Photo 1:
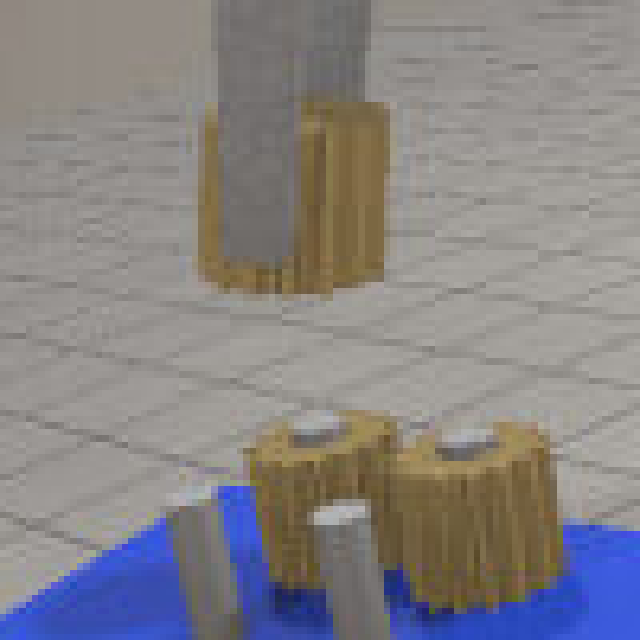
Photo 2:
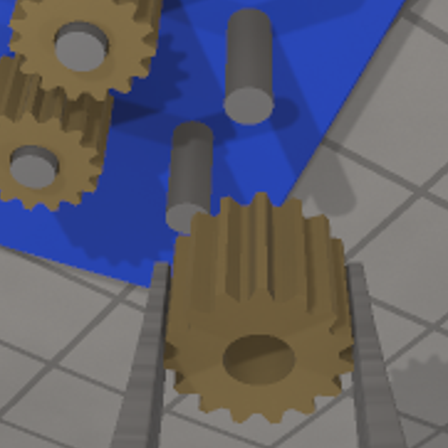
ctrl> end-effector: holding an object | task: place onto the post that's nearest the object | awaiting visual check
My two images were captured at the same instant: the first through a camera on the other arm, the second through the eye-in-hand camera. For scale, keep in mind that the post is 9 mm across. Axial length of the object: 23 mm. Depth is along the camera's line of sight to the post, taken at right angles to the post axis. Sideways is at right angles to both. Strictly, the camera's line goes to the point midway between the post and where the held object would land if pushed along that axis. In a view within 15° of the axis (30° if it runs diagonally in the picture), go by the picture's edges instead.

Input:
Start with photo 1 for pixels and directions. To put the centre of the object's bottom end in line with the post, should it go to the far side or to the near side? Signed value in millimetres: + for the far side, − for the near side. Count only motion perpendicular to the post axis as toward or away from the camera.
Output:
1.6

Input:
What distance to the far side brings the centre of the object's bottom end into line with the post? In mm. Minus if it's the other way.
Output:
1.6

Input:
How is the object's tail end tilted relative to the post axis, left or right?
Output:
right

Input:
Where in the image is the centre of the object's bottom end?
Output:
[292, 270]

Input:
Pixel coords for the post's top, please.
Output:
[339, 512]

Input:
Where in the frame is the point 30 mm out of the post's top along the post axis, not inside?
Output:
[306, 320]

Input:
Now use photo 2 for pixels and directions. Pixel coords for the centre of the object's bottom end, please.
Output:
[258, 261]

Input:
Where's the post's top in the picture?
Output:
[248, 106]

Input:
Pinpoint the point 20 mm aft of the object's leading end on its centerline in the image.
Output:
[259, 346]

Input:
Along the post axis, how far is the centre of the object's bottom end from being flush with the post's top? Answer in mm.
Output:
38.1 mm

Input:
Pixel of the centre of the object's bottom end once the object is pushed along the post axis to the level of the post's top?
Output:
[258, 107]

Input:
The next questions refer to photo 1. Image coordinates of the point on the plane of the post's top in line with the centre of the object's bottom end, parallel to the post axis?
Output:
[334, 517]
